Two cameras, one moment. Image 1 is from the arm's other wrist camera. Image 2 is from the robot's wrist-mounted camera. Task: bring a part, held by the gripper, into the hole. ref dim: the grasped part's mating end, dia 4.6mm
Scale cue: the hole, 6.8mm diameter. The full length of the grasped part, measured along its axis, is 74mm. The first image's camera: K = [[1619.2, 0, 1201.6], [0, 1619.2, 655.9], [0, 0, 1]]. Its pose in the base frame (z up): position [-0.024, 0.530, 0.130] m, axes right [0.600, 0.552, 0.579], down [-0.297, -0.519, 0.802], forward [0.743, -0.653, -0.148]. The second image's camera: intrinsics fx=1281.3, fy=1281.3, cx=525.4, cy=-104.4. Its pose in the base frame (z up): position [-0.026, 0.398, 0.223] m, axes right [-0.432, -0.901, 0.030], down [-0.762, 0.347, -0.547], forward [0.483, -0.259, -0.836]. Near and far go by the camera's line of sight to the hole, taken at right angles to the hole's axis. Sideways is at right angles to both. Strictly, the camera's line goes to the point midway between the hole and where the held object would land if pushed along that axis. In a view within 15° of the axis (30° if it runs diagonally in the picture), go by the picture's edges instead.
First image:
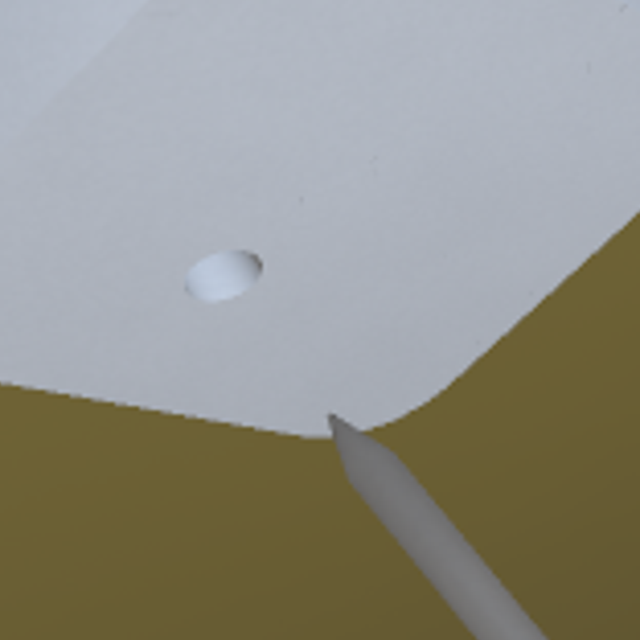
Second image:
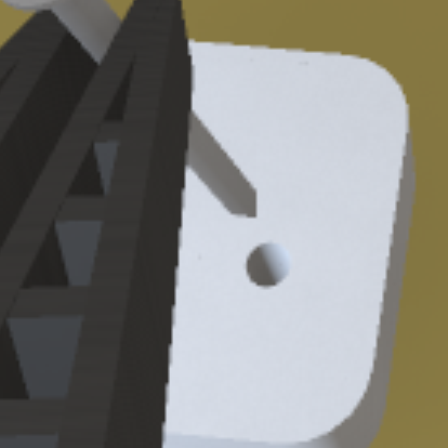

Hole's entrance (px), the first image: (223, 275)
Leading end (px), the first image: (330, 415)
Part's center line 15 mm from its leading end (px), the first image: (424, 532)
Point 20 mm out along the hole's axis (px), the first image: (333, 447)
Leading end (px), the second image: (254, 215)
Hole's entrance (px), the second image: (268, 264)
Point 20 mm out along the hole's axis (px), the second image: (248, 220)
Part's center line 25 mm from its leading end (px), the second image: (200, 150)
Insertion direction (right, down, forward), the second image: [-0.03, 0.55, 0.84]
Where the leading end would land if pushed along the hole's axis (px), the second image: (269, 251)
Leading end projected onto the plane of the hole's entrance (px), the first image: (243, 279)
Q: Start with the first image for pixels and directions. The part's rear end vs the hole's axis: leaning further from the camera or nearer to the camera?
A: Nearer
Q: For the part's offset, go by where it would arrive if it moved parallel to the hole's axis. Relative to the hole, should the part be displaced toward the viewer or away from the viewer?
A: Toward the viewer
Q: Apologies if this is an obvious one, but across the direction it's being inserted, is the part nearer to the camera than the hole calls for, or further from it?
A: further
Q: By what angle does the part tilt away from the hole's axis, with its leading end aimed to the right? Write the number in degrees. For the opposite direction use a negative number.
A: -5
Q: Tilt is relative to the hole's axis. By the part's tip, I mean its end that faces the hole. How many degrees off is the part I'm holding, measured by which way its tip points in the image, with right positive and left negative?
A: -5°
